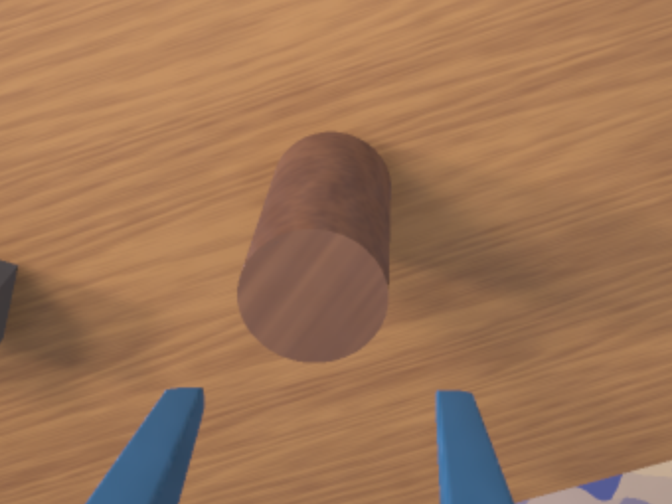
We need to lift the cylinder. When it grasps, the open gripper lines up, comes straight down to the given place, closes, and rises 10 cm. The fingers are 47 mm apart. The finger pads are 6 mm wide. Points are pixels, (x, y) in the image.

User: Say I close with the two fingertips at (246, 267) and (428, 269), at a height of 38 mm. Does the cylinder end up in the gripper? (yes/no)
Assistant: yes
